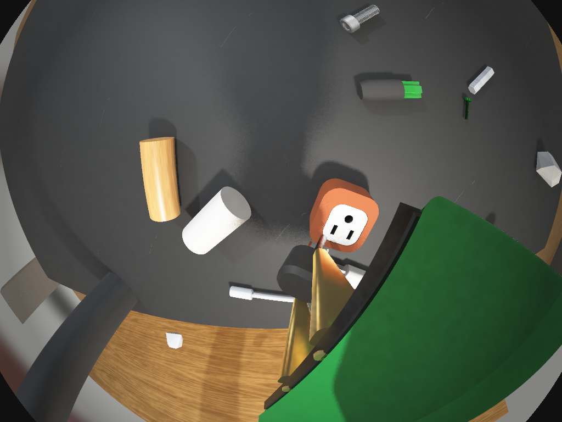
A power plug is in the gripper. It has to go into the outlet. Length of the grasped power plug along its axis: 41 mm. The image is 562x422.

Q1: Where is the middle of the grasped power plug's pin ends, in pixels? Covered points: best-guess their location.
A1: [320, 243]
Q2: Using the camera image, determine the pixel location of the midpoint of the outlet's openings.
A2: [345, 226]
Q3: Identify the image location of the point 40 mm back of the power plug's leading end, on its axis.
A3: [300, 288]
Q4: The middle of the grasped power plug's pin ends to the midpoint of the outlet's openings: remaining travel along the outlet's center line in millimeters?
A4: 7.7 mm
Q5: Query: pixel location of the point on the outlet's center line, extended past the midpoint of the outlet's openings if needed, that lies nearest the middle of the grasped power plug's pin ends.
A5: [346, 232]
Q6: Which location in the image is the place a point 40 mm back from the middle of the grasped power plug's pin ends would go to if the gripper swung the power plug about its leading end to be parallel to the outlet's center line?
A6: [323, 286]
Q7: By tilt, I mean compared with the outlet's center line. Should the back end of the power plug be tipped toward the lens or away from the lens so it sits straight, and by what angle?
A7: Toward the lens, 2°
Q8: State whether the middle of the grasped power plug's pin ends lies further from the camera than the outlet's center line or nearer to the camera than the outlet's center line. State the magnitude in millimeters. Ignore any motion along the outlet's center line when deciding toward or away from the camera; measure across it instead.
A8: further, 4.6 mm
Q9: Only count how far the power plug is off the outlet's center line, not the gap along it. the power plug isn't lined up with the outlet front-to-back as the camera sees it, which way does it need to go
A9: forward, toward the camera
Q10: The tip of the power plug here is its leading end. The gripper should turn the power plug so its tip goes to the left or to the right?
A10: So the tip goes to the left.
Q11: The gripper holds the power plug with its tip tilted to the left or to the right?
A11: The tip is tilted to the right.
